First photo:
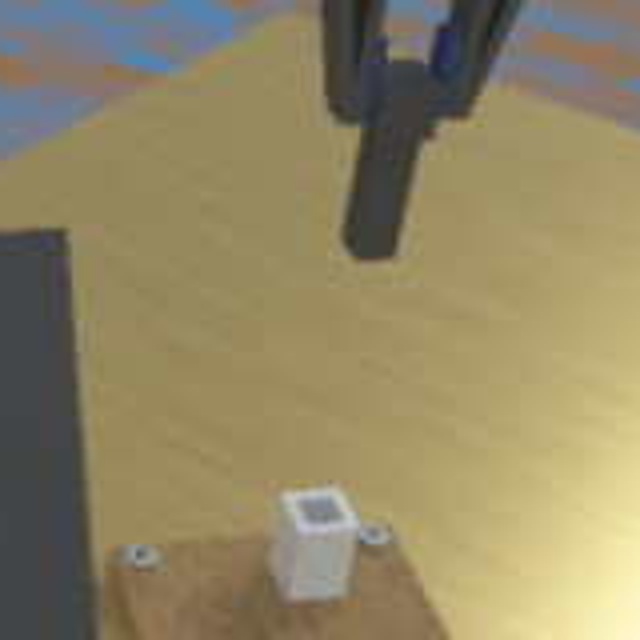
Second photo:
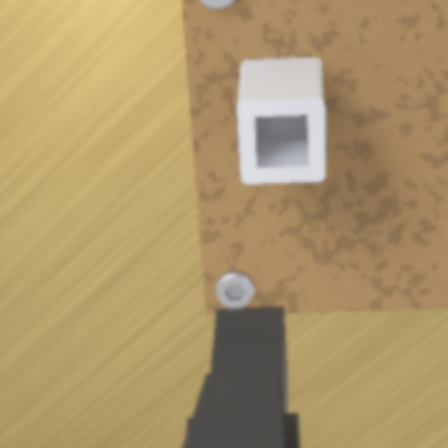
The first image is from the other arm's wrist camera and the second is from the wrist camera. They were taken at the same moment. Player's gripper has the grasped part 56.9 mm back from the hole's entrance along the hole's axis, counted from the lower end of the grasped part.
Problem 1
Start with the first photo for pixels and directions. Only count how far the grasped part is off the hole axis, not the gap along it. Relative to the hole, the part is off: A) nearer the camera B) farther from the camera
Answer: B

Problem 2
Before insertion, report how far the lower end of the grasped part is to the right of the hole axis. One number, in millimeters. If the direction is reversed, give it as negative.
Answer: -1.2

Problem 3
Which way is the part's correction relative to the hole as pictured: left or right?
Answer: Right

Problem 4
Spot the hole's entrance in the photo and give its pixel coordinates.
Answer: x=320, y=510

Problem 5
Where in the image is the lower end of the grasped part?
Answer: x=367, y=251

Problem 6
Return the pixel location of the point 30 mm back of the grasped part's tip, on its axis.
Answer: x=399, y=94

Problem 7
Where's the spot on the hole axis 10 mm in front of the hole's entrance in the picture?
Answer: x=328, y=470

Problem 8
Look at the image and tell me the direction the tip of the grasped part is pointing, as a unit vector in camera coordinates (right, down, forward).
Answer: [-0.06, 0.78, 0.62]

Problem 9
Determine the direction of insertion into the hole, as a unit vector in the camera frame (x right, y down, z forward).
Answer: [-0.06, 0.78, 0.62]

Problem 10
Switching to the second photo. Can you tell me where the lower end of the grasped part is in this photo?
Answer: x=252, y=335

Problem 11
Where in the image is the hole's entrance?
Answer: x=281, y=141

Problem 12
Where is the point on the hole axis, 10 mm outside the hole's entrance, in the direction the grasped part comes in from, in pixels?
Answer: x=281, y=168

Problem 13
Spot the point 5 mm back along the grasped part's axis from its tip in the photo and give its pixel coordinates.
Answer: x=251, y=358

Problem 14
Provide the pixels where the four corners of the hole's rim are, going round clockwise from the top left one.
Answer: x=253, y=116, x=308, y=114, x=309, y=166, x=256, y=168

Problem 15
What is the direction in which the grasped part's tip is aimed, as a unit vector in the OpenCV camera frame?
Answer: [0.02, -0.62, 0.79]

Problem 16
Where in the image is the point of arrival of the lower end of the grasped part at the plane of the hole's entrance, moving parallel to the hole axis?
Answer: x=261, y=141

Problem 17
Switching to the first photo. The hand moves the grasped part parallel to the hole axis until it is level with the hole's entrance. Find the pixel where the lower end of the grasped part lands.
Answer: x=315, y=500
